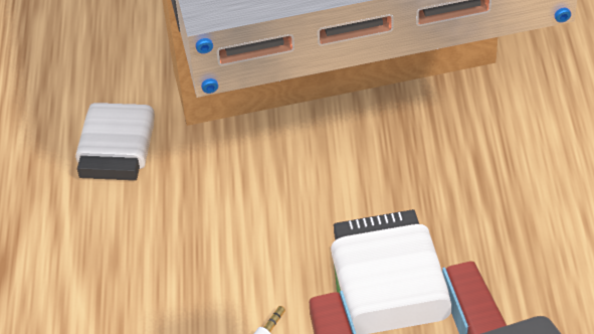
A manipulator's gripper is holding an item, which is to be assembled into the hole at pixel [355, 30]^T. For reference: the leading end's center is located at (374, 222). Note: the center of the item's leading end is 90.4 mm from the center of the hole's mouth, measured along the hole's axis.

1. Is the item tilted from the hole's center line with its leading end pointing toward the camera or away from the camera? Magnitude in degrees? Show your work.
If it were straight, the item would be seen about 53° from end-on
It's seen about 50° from end-on
Its tail end leans 53 - 50 = 3° toward the camera, so its leading end points away from the camera
Answer: away, 3 deg
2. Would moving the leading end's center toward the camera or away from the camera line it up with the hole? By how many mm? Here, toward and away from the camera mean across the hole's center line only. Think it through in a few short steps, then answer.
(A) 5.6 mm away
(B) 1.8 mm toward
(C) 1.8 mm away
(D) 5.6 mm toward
Leading end at (374, 222), hole at (355, 30)
Gap along the axis ≈ 90.4 mm
Pushed straight in, it lands at (309, 35)
Its miss has a component of 10.5 px toward the camera
Scale that way ≈ 1.89 px/mm
Offset = 10.5 / 1.89 = 5.6 mm
Answer: A
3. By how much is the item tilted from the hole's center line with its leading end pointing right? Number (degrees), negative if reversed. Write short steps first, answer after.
Leading end at (374, 222)
30 mm back along its center line: (395, 295)
If it were straight, that would be at (399, 297)
The difference has a component of 3.4 px left
At about 3.23 px/mm, that's 3.4 / 3.23 = 1.1 mm
Its tail end leans asin(1.1 / 30) = 2° that way, so its leading end points right
Answer: 2
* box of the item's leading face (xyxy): [333, 208, 415, 237]
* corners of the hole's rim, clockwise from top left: (319, 29), (391, 15), (391, 30), (320, 44)
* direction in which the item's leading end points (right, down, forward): [-0.15, -0.67, 0.73]
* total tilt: 4 deg
